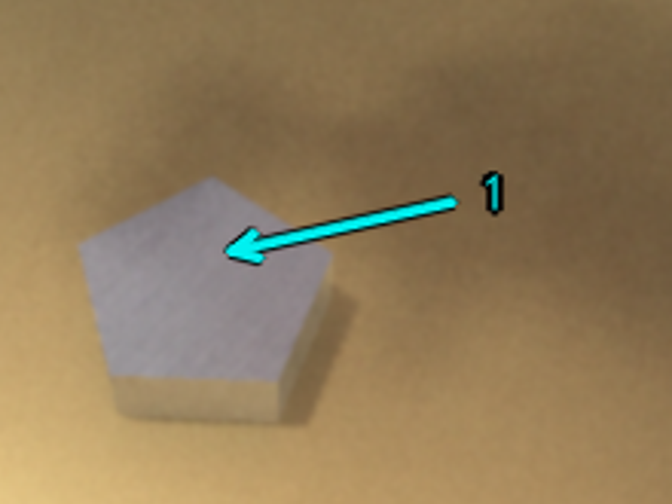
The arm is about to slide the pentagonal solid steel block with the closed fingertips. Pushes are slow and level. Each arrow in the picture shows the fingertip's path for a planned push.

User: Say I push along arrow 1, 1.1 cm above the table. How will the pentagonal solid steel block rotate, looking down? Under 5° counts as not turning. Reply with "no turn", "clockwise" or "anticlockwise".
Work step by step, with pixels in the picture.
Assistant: The push goes from [451, 202] to [232, 251].
In the picture, it goes mostly left.
The center of mass is at [204, 305]. Projected to the push's height, it's at [203, 297].
The push's line passes above the center of mass.
Pushing left, above the center of mass, turns it counterclockwise.
Answer: anticlockwise
